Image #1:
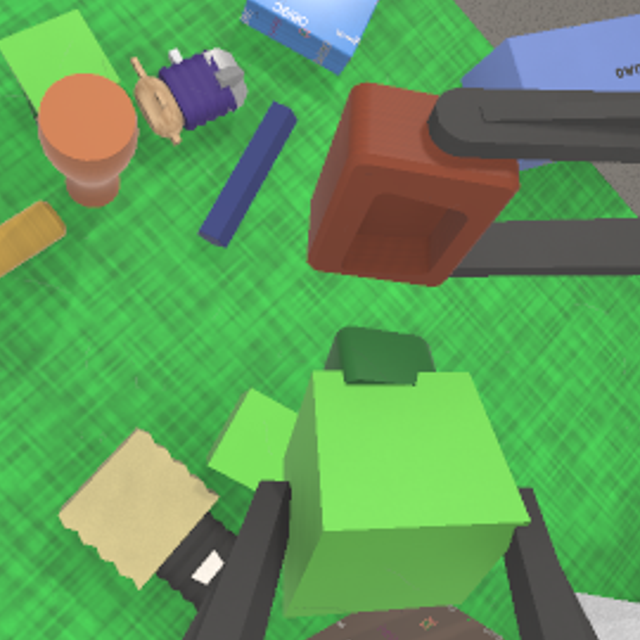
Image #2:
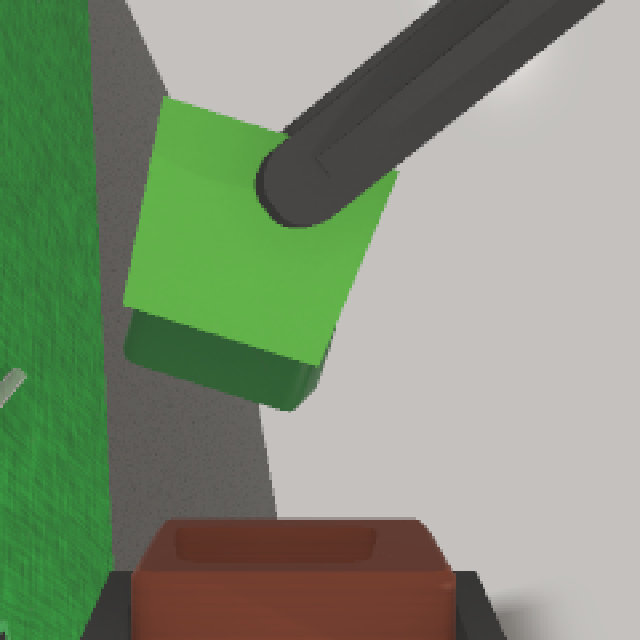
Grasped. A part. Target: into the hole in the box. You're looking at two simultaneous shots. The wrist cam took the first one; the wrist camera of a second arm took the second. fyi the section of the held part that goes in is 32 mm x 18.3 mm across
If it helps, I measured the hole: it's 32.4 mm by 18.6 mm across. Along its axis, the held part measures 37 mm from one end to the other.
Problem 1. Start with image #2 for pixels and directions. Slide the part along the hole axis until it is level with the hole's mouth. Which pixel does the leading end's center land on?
(215,535)
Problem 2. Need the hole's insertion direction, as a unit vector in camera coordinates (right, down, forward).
[0.00, 1.00, 0.03]
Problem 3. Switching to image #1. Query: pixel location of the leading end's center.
(365,376)
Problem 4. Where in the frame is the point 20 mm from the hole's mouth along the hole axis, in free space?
(400,337)
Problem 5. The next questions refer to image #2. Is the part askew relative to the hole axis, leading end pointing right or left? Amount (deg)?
17.1° left
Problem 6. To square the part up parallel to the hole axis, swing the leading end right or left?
Right
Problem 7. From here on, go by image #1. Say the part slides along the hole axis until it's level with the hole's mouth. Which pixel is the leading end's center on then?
(370,258)
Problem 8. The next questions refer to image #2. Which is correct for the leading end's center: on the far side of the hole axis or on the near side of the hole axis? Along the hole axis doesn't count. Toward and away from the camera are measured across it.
Far side
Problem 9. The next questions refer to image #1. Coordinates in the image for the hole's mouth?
(402,240)
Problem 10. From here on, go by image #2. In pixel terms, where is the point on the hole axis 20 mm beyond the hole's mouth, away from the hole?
(275,411)
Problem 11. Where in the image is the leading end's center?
(214,375)
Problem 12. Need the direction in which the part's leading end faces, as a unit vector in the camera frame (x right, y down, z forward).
[-0.30, 0.94, 0.15]
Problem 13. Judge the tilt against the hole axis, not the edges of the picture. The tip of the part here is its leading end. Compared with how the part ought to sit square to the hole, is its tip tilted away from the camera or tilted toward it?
Away from the camera
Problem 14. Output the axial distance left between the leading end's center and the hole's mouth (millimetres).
25.1
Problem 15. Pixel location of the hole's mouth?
(275,543)
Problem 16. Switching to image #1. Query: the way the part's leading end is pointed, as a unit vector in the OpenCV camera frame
[-0.16, -0.73, 0.66]
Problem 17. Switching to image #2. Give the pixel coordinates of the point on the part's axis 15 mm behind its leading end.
(243,283)
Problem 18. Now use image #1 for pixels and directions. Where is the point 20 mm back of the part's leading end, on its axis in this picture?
(382,472)
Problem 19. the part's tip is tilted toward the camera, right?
no
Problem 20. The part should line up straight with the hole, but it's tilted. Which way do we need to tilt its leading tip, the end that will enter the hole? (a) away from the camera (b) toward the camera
b
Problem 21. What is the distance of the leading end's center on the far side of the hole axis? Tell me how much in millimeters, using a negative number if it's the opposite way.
8.1
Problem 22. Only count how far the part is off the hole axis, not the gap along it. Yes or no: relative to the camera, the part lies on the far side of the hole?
Yes
